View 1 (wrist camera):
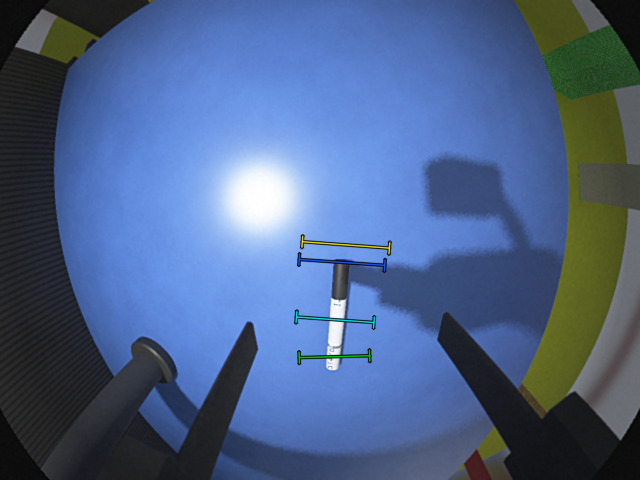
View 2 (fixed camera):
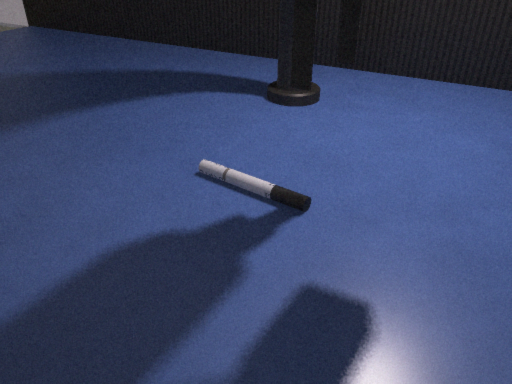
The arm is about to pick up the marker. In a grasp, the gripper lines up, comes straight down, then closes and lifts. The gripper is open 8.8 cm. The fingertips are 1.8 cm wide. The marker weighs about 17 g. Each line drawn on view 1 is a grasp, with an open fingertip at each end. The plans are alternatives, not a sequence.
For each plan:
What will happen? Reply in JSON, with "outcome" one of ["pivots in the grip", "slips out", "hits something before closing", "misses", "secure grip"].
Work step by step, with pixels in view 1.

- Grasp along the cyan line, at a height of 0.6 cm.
Open fingertips: [296, 316] and [373, 322]
Way in: clear.
The fingers overlap it by 1.0 cm from their tips.
Width at the pads: 1.6 cm
Once gripped, the pads press on it head-on.
Weight: about 17 g
Center of mass: [336, 320], 0.1 cm horizontally from the middle of where it's gripped
The pads can hold that.
Answer: {"outcome": "secure grip"}

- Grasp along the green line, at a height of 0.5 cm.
Open fingertips: [299, 357] and [369, 355]
Way in: clear.
The fingers overlap it by 1.1 cm from their tips.
Width at the pads: 1.5 cm
Once gripped, the pads press on it head-on.
Weight: about 17 g
Center of mass: [336, 320], 5.8 cm horizontally from the middle of where it's gripped
The pads can hold that.
Answer: {"outcome": "secure grip"}

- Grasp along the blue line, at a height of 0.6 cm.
Open fingertips: [299, 259] and [384, 265]
Way in: clear.
The fingers overlap it by 1.0 cm from their tips.
Width at the pads: 1.5 cm
Once gripped, the pads press on it head-on.
Weight: about 17 g
Center of mass: [336, 320], 6.6 cm horizontally from the middle of where it's gripped
The pads can hold that.
Answer: {"outcome": "secure grip"}
